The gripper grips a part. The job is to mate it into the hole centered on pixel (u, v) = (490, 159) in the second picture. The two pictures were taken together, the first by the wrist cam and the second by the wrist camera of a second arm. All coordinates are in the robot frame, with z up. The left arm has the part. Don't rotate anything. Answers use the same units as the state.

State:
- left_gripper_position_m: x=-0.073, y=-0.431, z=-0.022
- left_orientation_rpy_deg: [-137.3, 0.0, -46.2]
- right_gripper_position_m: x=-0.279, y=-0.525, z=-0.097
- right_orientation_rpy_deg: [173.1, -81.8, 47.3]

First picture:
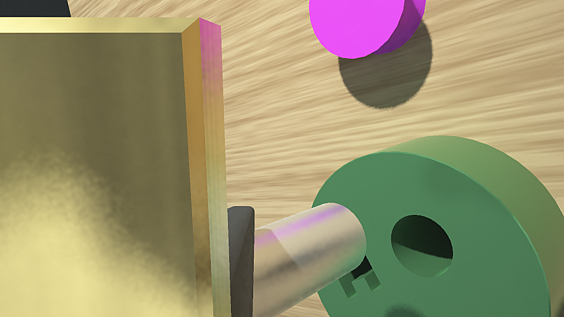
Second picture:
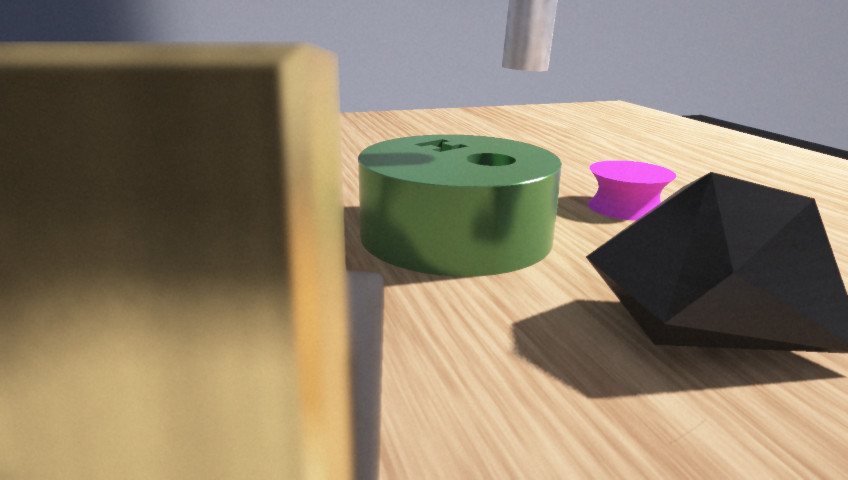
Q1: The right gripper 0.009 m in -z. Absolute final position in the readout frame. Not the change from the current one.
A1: x=-0.279, y=-0.525, z=-0.106
